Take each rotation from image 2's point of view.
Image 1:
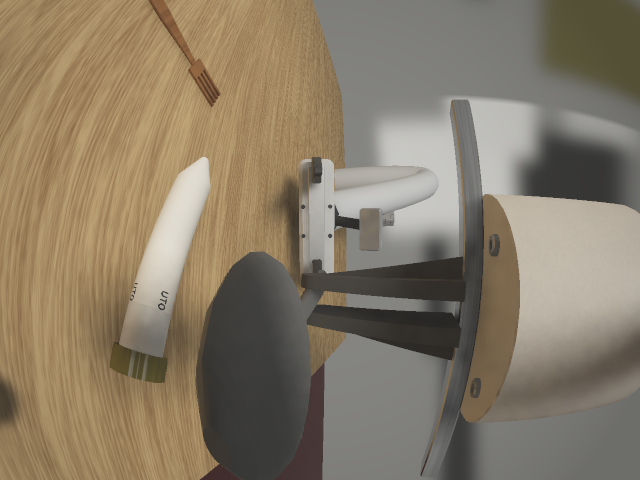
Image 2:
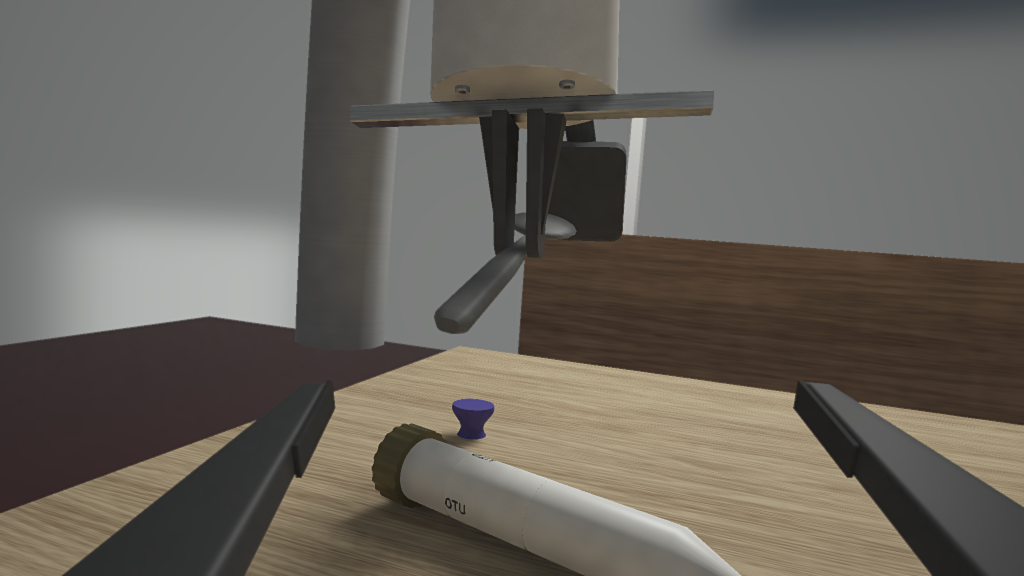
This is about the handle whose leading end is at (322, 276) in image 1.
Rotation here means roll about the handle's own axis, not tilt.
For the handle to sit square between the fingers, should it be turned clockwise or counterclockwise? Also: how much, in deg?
13.3 deg counterclockwise

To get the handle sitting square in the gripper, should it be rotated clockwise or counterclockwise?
Counterclockwise
